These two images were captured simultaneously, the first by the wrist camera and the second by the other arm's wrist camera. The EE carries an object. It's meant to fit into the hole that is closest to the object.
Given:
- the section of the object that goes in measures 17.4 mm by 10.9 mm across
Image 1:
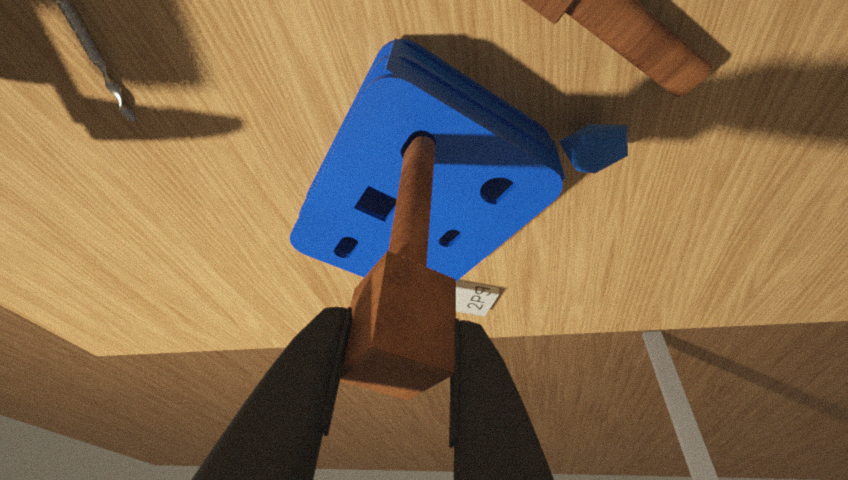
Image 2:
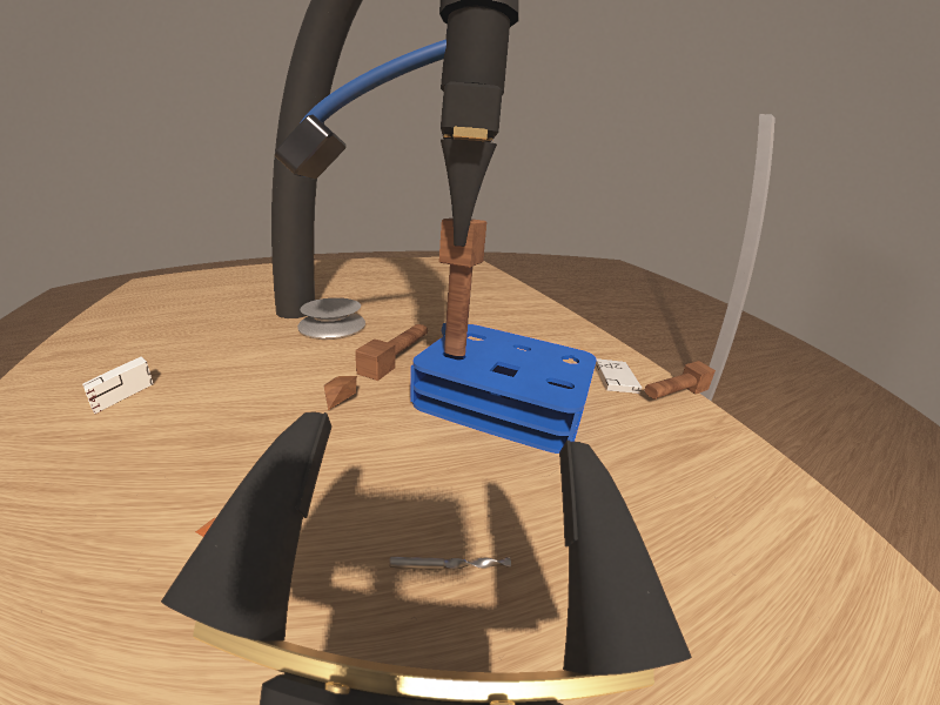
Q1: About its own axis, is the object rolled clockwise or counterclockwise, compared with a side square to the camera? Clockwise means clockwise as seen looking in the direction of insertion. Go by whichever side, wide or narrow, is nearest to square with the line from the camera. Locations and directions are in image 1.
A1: clockwise
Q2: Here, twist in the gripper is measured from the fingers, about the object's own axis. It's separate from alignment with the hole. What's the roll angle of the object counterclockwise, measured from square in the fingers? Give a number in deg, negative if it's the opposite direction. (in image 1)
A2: -25
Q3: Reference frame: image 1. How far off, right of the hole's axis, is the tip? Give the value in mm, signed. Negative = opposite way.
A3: 1
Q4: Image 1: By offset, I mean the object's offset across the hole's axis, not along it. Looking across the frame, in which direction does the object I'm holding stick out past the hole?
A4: To the right.
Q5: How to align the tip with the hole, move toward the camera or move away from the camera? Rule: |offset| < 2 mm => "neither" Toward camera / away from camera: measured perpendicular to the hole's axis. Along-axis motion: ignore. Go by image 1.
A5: neither
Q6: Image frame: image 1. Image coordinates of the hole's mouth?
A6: [418, 147]
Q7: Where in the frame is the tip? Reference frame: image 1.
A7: [419, 151]
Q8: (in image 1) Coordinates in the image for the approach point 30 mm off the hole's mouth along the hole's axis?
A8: [412, 191]
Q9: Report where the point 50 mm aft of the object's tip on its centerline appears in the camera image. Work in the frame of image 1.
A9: [409, 232]
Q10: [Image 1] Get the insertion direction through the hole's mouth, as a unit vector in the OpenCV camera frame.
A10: [0.06, -0.74, 0.67]
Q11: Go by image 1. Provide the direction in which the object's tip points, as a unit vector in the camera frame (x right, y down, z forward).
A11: [0.06, -0.74, 0.68]
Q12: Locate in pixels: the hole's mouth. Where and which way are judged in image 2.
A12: [454, 355]
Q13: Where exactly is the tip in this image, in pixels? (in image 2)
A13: [454, 352]
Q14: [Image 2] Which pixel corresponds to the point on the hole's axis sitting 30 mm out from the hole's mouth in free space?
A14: [456, 319]
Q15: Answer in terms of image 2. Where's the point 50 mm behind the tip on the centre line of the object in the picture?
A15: [459, 292]
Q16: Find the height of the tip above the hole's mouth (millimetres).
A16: 2 mm
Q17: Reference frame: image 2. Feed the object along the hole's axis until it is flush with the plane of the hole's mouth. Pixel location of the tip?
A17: [454, 354]
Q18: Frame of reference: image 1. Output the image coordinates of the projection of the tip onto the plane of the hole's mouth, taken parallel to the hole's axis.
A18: [419, 148]
